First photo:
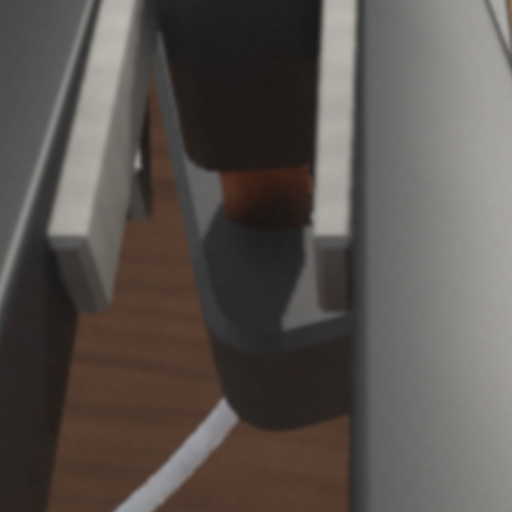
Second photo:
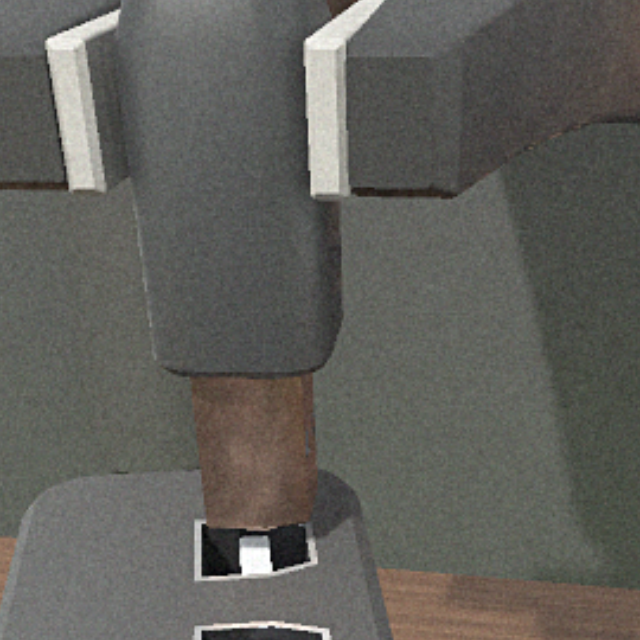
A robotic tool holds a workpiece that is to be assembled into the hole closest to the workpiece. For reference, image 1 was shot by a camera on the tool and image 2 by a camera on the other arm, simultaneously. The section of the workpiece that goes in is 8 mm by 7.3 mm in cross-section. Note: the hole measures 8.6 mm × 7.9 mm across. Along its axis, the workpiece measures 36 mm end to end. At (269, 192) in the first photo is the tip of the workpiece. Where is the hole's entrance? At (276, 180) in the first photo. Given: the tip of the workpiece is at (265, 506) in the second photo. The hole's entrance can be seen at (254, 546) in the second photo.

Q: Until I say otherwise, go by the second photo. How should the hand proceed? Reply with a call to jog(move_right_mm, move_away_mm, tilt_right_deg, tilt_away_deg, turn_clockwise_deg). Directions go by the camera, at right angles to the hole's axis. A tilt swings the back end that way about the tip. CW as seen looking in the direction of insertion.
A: jog(-1.0, -2.4, 1, 1, -11)

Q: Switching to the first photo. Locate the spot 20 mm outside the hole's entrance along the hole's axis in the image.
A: (256, 32)

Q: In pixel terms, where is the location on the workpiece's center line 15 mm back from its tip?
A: (255, 80)

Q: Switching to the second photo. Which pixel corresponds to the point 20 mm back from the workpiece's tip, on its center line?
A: (242, 218)

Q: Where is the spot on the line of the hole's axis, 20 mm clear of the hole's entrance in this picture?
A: (233, 261)

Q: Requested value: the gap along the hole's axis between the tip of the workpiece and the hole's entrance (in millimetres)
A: 2.0

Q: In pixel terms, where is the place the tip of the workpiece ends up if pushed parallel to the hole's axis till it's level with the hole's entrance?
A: (267, 531)

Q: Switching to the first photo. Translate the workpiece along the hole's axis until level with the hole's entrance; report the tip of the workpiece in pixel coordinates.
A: (271, 205)
